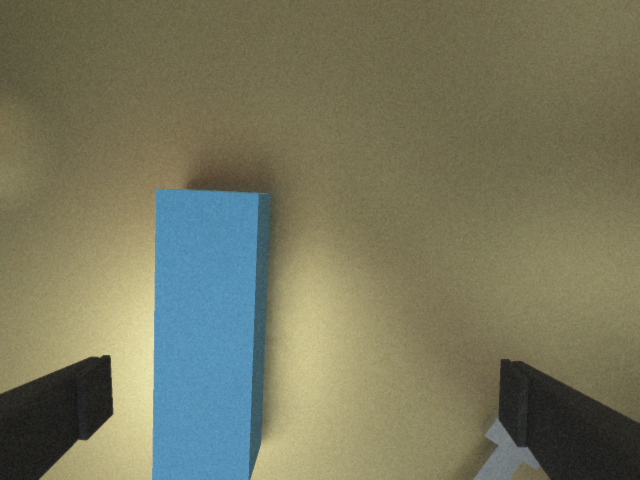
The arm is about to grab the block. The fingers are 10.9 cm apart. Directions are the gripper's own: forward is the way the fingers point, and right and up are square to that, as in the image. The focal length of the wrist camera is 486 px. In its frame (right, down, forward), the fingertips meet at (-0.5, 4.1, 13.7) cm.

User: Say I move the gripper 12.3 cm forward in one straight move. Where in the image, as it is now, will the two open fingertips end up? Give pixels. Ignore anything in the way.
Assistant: (218, 292) and (422, 293)

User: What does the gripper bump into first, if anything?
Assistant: The block

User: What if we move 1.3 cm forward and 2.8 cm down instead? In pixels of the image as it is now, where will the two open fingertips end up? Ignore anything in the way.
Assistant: (135, 453) and (482, 459)

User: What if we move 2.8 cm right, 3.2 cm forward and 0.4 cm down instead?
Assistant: (234, 359) and (551, 362)

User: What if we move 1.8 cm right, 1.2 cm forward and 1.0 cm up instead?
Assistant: (185, 339) and (547, 342)

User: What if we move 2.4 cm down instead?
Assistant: (116, 464) and (495, 471)

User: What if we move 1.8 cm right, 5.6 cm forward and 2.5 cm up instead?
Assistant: (221, 267) and (501, 267)

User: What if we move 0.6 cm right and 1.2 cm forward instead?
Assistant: (150, 369) and (506, 372)

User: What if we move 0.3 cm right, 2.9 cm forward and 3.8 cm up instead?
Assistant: (155, 241) and (482, 241)
